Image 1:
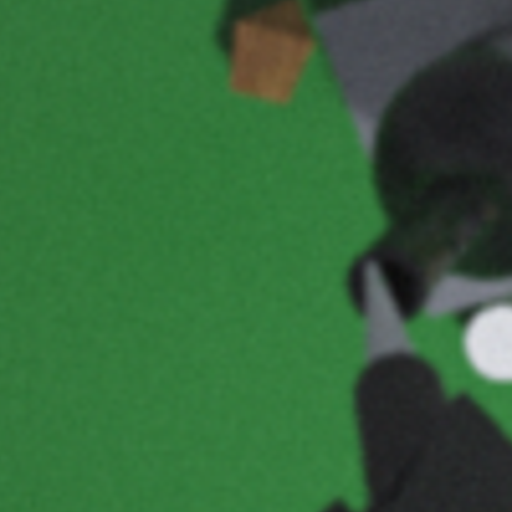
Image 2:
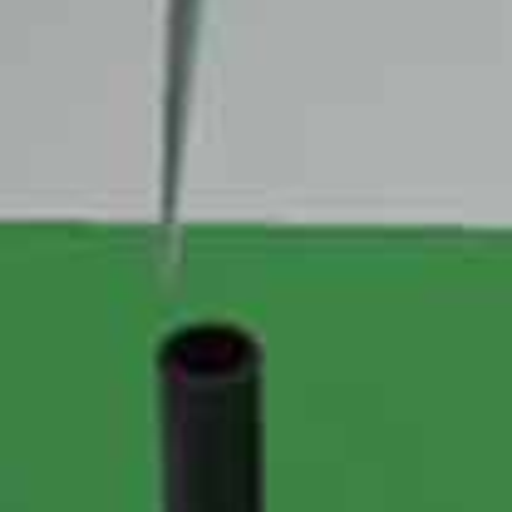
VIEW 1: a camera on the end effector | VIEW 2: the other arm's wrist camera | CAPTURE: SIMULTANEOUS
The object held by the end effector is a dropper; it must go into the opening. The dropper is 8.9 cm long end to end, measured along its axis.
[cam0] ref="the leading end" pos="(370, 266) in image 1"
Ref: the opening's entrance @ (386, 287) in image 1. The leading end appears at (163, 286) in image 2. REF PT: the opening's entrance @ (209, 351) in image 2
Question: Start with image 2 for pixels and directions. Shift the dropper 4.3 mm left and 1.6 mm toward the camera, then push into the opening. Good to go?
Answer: Not yet. That move goes the wrong way. Tilt the dropper's back end 6 deg left and 15 deg toward the camera, pivoting on its leading end. Shift the dropper 4.3 mm right and 1.6 mm toward the camera. Then slide it straight in.
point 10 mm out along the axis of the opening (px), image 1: (368, 308)
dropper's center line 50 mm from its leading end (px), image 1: (399, 396)
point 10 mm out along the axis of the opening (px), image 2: (207, 267)
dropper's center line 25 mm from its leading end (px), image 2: (183, 37)
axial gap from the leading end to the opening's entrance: 6.8 mm
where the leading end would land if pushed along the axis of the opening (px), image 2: (165, 343)
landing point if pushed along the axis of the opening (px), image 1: (382, 252)
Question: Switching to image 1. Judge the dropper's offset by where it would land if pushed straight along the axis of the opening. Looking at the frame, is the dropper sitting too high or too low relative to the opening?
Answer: Too high
